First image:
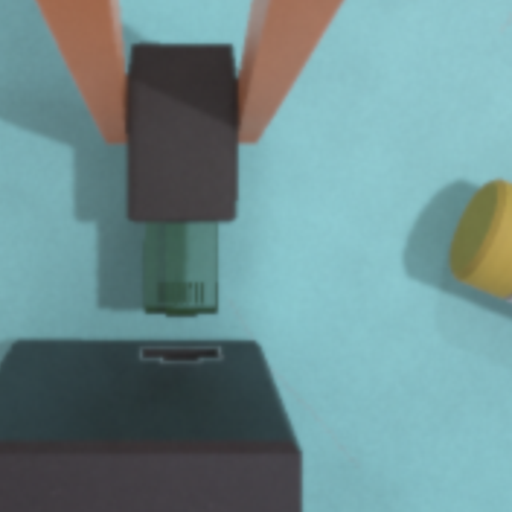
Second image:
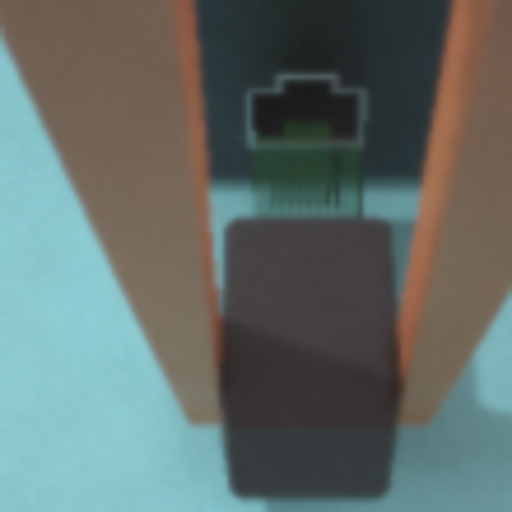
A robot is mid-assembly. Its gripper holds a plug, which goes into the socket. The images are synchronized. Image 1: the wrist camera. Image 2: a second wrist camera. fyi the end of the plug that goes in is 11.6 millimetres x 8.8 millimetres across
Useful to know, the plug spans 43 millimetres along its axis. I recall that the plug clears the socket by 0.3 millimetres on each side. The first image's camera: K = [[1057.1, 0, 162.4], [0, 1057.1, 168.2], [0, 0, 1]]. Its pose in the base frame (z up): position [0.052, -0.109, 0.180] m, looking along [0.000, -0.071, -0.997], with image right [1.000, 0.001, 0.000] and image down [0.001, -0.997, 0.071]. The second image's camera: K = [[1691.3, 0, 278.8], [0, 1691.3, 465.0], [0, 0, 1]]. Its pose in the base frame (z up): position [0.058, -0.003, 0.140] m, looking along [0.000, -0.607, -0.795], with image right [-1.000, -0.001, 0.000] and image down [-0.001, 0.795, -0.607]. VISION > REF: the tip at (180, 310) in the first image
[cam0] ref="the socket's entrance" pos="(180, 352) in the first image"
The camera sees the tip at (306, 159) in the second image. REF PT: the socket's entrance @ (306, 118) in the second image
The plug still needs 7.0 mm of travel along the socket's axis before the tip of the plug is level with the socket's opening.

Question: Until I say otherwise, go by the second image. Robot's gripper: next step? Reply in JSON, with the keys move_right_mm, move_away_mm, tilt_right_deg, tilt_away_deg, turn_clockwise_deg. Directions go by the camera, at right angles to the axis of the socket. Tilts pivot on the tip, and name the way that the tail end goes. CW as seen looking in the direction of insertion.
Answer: {"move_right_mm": 0.0, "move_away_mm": 0.2, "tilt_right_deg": 0, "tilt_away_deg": 0, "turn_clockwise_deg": 0}
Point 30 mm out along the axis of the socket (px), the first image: (181, 167)
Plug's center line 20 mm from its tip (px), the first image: (181, 186)
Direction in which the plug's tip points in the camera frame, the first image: [0.00, 1.00, 0.07]
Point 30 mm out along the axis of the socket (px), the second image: (309, 314)
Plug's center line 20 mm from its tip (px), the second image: (308, 291)
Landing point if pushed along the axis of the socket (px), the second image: (306, 117)
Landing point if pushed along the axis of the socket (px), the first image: (180, 352)
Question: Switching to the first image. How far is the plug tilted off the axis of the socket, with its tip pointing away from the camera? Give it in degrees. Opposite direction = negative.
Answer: 0
